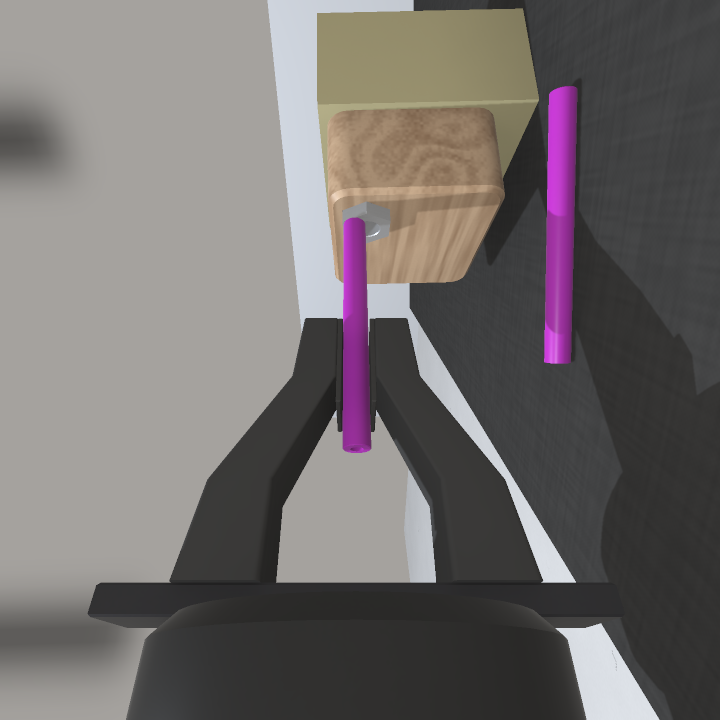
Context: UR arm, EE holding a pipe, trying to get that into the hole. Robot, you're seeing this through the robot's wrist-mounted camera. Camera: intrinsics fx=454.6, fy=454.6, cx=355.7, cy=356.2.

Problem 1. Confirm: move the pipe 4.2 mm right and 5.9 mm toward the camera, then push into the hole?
No. That move goes the wrong way. Swing the pipe's back end 12 degrees away from the camera, pivoting on its leading end. Shift the pipe 4.2 mm right and 5.9 mm away from the camera. Then slide it straight in.
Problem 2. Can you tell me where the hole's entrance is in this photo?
[366, 229]
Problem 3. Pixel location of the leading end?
[354, 225]
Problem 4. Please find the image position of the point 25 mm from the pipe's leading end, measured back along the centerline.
[355, 281]
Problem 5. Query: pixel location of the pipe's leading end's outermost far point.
[354, 233]
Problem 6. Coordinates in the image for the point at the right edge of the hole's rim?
[379, 228]
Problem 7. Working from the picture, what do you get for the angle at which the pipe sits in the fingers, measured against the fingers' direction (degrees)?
8 degrees
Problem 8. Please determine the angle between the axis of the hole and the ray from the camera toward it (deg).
58 degrees
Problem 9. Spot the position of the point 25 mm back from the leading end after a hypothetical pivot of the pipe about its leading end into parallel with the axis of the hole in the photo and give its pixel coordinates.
[356, 289]
